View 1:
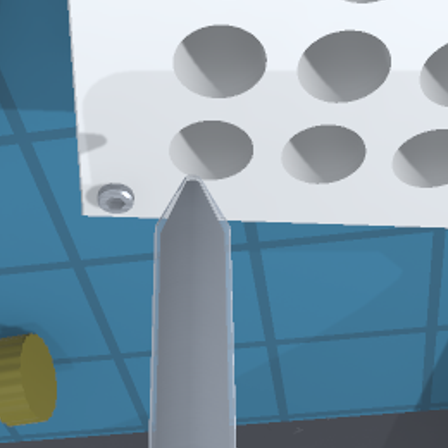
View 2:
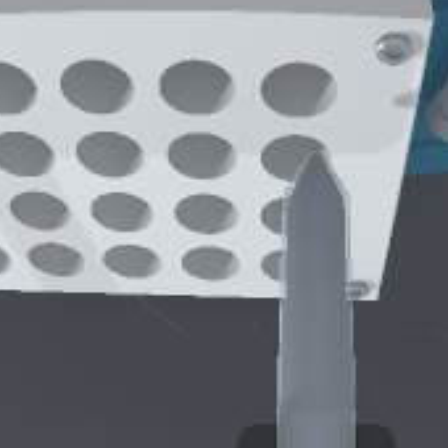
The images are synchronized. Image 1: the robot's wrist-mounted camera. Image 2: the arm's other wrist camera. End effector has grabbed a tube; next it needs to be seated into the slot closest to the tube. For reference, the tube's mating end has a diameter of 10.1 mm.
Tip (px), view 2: [316, 155]
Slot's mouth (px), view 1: [211, 151]
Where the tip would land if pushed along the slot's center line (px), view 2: [316, 111]
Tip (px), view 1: [192, 180]
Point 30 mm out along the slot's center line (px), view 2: [296, 238]
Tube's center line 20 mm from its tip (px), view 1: [192, 299]
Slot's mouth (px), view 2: [299, 90]
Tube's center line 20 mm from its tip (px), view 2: [316, 257]
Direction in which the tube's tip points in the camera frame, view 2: [0.00, -0.84, 0.55]
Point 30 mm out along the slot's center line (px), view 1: [213, 319]
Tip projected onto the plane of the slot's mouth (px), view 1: [192, 128]
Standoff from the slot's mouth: 10.0 mm
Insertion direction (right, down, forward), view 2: [0.00, -0.84, 0.55]

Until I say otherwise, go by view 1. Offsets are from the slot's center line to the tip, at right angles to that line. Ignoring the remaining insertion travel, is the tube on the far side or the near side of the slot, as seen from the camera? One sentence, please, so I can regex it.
It is on the near side.

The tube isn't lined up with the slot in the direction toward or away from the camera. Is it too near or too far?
Too near

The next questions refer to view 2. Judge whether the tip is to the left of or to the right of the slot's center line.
Right
